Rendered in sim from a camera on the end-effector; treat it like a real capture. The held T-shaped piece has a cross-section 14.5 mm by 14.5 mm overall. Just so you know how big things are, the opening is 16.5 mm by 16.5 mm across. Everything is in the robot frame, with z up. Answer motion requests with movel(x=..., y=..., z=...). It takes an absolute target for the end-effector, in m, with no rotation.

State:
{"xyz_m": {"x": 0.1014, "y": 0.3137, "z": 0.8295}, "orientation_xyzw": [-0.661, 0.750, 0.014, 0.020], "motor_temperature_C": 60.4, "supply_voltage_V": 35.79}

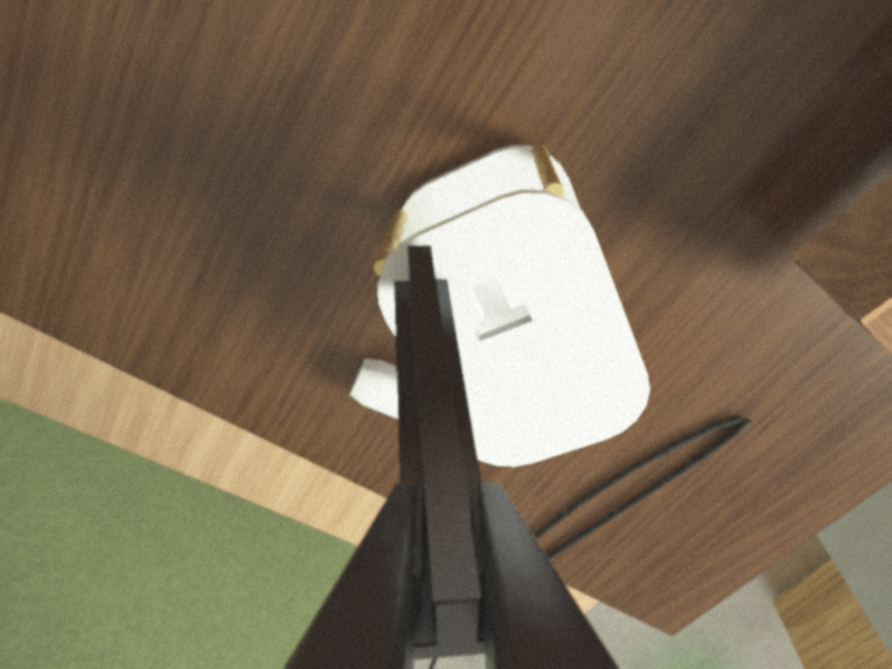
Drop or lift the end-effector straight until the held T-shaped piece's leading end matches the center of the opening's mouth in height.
movel(x=0.1014, y=0.3137, z=0.8278)
